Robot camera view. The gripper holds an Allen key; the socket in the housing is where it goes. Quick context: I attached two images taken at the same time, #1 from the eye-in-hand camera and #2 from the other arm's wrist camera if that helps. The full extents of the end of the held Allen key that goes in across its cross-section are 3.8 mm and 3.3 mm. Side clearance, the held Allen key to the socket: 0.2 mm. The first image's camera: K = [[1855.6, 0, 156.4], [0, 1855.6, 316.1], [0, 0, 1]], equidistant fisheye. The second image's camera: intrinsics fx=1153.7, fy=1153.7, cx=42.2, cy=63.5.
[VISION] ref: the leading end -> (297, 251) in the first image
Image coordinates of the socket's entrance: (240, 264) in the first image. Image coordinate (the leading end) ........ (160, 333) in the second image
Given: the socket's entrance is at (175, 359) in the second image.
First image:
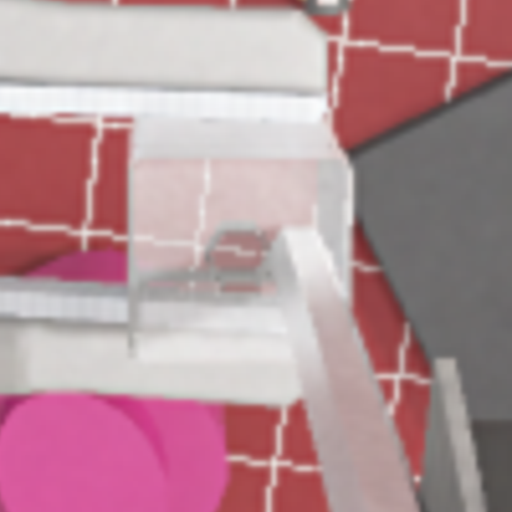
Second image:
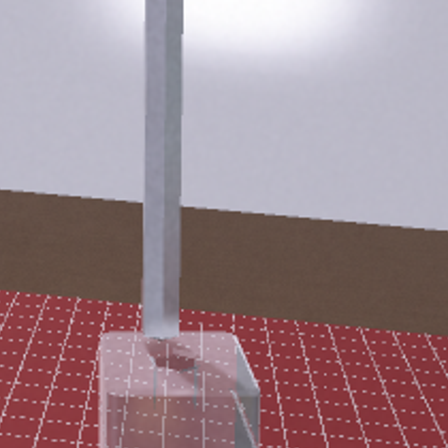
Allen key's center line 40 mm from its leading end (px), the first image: (368, 477)
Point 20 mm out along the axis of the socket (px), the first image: (257, 357)
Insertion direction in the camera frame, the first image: [0.00, -0.27, 0.96]
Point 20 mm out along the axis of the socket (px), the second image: (179, 142)
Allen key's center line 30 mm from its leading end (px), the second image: (163, 13)
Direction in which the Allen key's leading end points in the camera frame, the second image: [0.00, 0.99, 0.14]
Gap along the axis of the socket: 1.0 mm
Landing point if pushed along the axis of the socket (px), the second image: (160, 344)
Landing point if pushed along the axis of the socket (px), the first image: (296, 247)
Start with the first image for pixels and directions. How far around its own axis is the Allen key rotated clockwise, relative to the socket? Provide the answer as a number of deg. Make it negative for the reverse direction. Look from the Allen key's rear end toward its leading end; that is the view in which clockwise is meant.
0
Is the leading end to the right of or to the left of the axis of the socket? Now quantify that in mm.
Right, 3.4 mm
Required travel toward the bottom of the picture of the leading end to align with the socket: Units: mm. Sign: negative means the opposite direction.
+1.1
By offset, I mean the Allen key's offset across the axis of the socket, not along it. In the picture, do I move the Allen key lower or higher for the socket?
Move it lower in the picture.
